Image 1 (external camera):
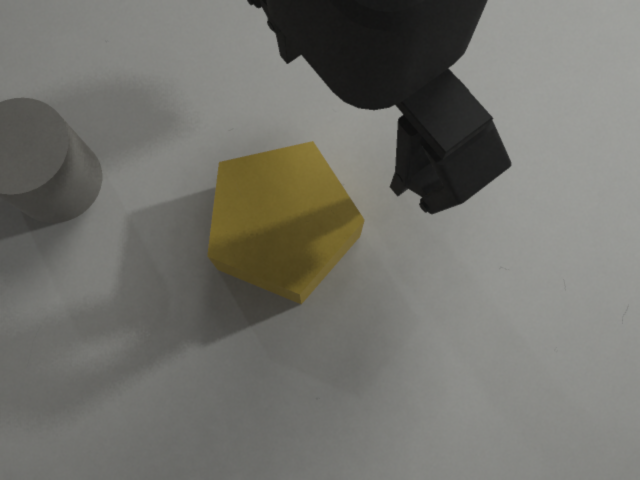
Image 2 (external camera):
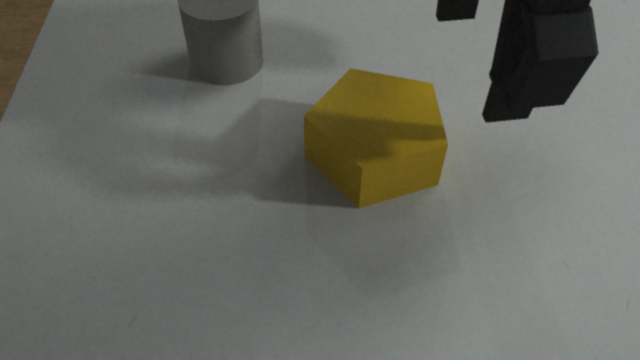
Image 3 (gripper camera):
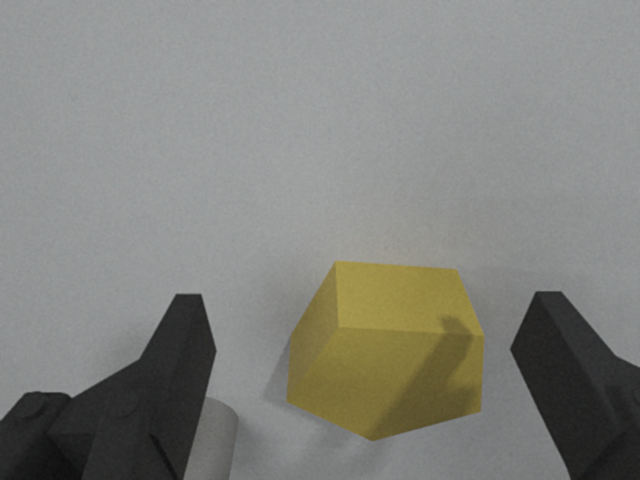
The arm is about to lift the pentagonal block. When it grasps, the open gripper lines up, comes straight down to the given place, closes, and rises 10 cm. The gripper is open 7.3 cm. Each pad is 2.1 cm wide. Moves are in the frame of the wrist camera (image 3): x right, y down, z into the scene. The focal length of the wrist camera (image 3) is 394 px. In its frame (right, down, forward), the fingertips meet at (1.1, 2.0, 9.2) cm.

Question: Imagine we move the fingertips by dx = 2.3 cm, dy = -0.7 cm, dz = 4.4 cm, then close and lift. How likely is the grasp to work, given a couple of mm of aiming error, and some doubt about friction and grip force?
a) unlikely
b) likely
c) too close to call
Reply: b

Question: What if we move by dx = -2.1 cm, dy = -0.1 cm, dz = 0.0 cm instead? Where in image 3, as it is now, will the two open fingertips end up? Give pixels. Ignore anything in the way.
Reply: (120, 321) and (431, 319)

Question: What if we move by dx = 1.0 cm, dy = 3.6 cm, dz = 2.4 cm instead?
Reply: (266, 430) and (514, 429)

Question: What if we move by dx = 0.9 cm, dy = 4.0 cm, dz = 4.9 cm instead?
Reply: (272, 406) and (476, 405)

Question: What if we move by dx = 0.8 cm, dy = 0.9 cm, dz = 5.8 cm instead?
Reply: (272, 315) and (464, 313)

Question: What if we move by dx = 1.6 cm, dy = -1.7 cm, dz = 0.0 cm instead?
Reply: (279, 252) and (591, 250)

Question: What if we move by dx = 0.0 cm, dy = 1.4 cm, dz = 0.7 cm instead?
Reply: (217, 372) and (507, 370)
